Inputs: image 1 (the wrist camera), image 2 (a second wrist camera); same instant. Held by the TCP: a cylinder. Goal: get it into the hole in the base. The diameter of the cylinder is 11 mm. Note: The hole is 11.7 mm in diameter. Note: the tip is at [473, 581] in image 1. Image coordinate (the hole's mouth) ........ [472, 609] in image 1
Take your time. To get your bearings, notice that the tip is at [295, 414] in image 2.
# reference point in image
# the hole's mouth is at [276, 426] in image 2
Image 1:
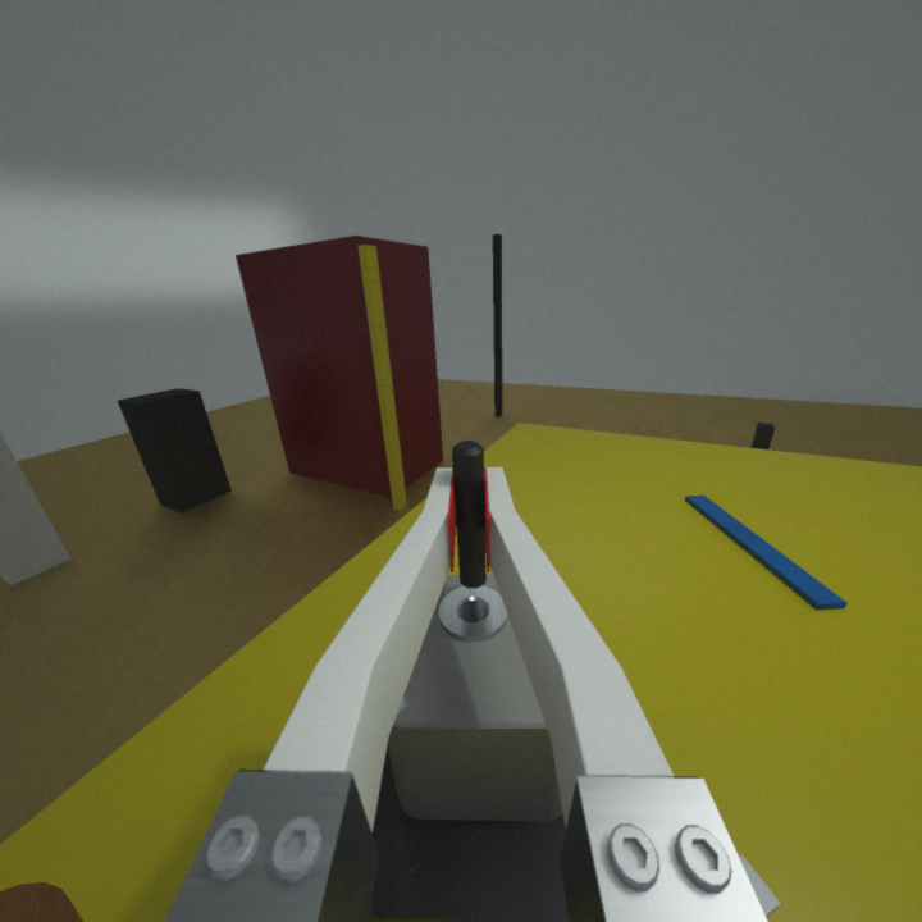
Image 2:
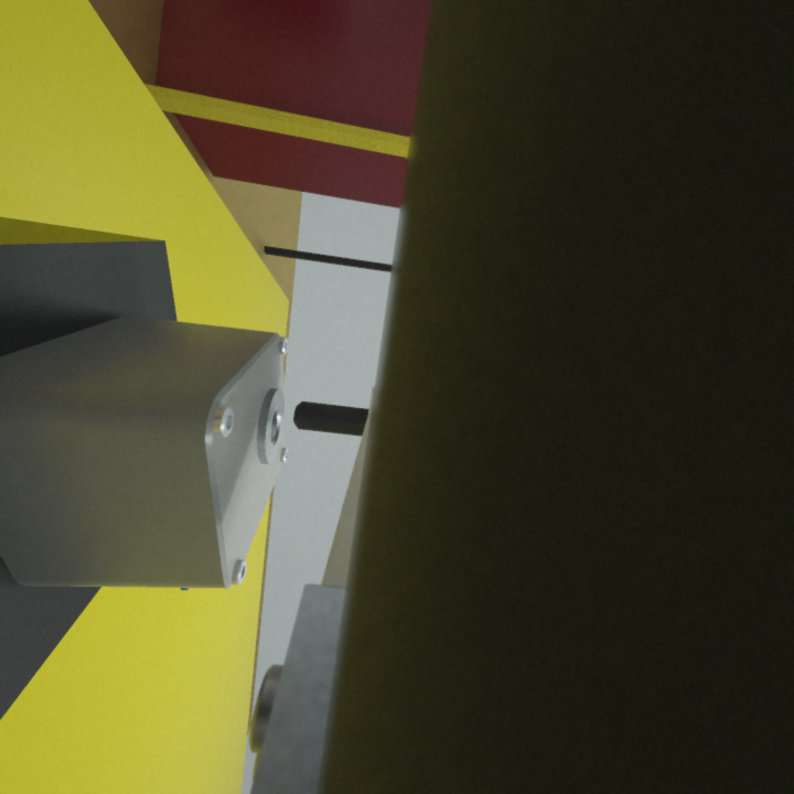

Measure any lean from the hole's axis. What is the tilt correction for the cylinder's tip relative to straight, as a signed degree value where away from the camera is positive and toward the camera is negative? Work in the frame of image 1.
-3°
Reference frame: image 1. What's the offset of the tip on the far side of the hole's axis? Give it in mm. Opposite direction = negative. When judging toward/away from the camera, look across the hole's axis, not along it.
10
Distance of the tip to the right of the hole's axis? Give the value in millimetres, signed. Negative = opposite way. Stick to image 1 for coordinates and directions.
1
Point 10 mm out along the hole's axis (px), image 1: [472, 589]
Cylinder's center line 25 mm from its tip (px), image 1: [471, 532]
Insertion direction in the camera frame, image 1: [0.05, 0.92, 0.39]
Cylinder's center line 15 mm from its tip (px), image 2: [335, 419]
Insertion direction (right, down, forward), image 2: [-0.99, -0.09, -0.13]
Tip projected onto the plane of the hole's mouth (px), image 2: [282, 413]
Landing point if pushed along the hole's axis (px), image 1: [473, 591]
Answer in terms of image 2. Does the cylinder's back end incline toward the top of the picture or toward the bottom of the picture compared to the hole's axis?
Down
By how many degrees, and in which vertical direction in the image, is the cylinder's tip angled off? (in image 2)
2° up
